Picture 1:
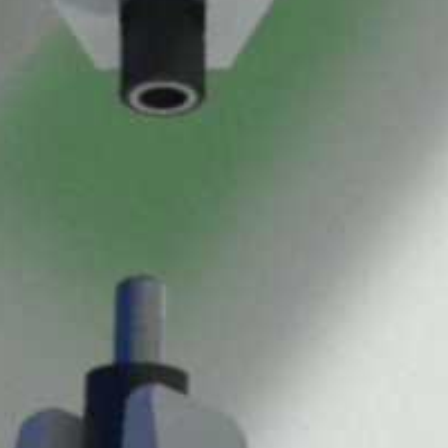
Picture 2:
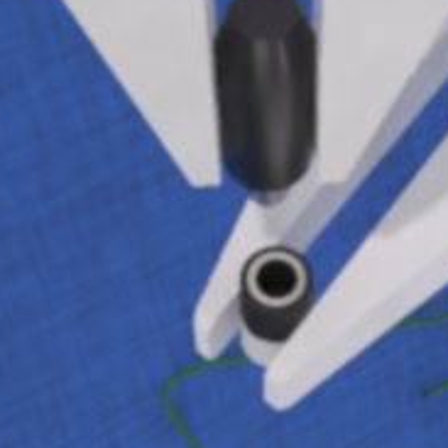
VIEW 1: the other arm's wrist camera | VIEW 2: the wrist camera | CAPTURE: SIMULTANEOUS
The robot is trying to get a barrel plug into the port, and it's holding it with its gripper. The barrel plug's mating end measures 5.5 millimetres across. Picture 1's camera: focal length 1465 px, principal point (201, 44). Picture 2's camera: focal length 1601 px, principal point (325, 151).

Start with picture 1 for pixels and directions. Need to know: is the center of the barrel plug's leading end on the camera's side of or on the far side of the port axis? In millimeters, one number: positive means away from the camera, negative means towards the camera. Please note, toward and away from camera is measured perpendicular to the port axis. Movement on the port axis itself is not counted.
-1.4
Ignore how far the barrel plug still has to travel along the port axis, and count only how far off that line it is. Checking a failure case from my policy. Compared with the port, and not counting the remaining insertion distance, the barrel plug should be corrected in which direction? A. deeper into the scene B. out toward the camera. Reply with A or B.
A
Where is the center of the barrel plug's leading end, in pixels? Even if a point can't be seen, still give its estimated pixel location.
(139, 281)
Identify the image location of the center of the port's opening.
(163, 98)
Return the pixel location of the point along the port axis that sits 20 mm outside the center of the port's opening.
(163, 254)
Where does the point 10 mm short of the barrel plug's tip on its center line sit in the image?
(137, 369)
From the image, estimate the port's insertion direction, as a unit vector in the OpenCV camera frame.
[-0.02, -0.87, 0.50]
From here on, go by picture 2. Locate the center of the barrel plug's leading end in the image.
(268, 190)
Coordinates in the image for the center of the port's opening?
(276, 278)
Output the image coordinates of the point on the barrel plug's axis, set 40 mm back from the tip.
(264, 25)
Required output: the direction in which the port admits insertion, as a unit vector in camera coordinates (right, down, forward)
[-0.04, 0.44, 0.90]
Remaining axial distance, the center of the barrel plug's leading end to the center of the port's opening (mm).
23.7 mm
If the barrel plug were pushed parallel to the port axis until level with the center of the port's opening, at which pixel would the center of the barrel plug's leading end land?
(267, 261)
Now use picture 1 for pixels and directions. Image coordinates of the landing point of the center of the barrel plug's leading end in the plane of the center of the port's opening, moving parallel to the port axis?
(140, 92)
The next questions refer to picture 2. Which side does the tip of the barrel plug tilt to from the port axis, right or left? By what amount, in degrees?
Right, 1°
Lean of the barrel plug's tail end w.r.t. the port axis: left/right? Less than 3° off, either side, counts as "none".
none
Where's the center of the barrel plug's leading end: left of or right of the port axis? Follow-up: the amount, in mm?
Left, 1.3 mm
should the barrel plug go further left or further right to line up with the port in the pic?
further right
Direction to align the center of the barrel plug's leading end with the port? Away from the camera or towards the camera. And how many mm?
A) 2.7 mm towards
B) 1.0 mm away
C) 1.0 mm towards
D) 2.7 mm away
A
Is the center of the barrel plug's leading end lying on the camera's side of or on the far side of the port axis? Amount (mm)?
Far side, 2.7 mm
